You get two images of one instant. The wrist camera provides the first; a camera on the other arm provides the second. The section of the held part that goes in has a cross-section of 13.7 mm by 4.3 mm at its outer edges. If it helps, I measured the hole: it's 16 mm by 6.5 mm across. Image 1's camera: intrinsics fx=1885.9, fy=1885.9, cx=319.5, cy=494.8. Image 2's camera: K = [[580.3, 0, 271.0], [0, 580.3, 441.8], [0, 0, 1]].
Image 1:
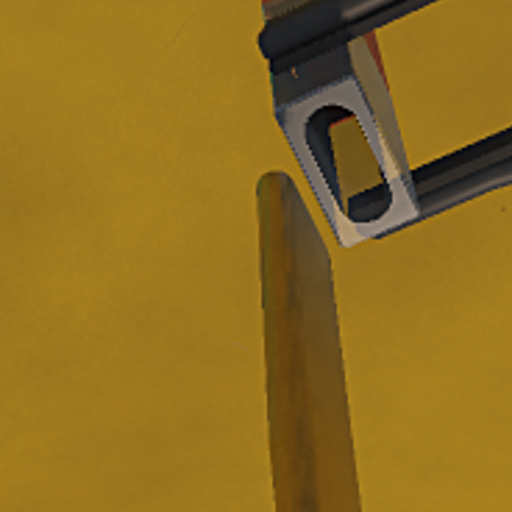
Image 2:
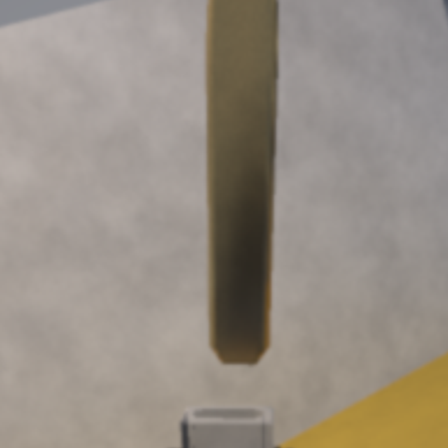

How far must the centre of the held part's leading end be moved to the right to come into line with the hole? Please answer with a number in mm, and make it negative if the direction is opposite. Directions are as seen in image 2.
-3
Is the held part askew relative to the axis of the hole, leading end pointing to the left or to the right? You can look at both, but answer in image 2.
Left
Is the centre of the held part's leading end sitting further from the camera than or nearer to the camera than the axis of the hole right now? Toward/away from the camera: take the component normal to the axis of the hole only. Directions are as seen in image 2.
Further
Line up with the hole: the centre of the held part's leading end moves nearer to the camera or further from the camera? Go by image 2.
Nearer
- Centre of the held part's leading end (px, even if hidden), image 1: x=292, y=209
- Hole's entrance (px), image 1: x=348, y=165
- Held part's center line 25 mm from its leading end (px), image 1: x=301, y=307
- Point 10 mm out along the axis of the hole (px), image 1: x=355, y=201
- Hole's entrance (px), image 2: x=228, y=413
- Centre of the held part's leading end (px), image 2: x=239, y=363
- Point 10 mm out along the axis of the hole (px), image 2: x=226, y=369
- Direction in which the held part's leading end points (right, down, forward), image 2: [-0.03, 0.93, 0.38]
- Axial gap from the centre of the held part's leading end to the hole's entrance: 10 mm
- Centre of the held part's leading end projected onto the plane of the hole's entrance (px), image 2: x=240, y=403
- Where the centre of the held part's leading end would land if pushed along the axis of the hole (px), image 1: x=288, y=174
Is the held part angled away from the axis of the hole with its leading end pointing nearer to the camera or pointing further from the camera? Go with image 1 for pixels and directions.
Further
